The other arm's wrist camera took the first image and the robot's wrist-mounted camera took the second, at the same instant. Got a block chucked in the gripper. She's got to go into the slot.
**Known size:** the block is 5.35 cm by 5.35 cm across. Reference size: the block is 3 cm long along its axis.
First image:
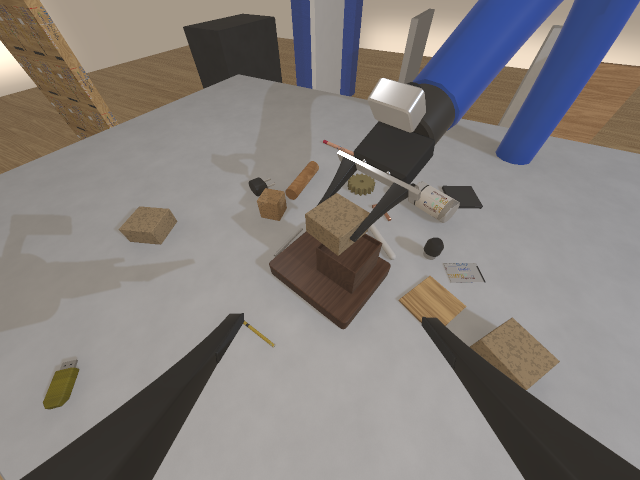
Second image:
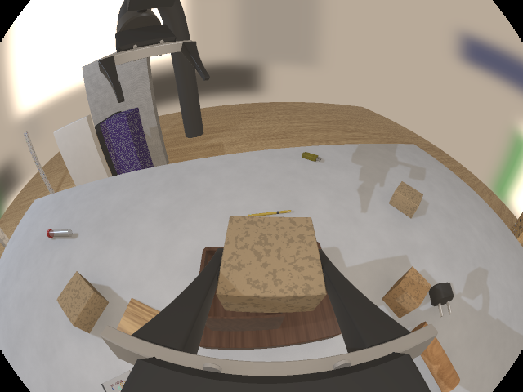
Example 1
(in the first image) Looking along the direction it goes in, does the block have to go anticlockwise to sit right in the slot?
Yes
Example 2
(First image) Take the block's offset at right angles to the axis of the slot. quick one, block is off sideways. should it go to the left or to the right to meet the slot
to the right
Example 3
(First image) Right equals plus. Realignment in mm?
17.0 mm
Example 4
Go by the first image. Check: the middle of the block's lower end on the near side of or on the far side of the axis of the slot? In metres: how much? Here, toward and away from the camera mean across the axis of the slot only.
Far side, 0.0125 m
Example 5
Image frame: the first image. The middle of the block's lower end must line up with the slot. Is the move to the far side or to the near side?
Near side
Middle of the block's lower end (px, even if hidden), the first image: [336, 231]
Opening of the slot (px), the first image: [349, 245]
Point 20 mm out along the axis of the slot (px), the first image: [351, 234]
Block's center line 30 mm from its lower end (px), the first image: [338, 213]
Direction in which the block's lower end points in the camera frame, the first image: [0.01, 0.63, 0.77]
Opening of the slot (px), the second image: [239, 280]
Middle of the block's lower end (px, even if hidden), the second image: [269, 275]
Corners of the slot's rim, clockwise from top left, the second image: [205, 250], [273, 248], [282, 314], [198, 315]
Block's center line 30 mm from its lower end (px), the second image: [271, 251]
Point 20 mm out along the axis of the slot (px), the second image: [236, 267]
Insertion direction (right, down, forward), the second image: [0.00, 0.78, 0.63]
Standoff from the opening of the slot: 0.0089 m
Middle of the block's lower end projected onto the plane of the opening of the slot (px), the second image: [268, 280]
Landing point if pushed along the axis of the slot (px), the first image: [336, 236]
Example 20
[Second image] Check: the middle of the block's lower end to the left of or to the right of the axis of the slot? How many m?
Right, 0.0210 m
